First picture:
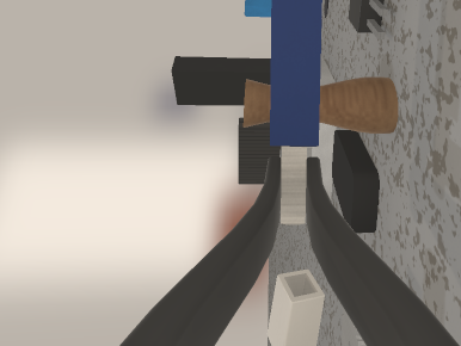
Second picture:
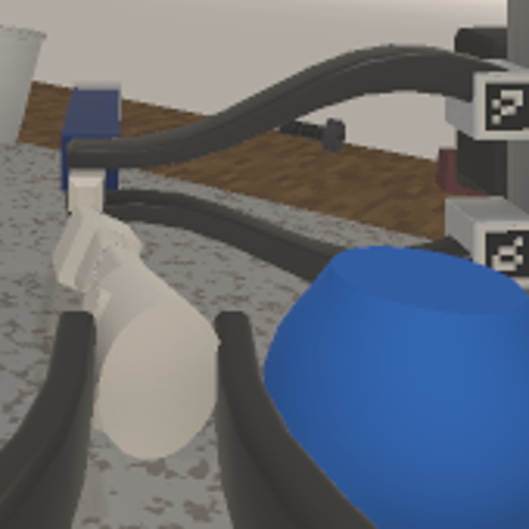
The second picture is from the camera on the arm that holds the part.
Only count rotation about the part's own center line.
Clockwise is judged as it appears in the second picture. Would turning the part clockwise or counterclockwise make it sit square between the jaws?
counterclockwise
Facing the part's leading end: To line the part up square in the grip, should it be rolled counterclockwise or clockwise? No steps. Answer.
clockwise
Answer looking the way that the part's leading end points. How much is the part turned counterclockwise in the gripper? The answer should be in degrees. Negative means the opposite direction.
-24
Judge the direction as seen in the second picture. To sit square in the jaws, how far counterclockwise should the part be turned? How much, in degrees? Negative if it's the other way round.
24
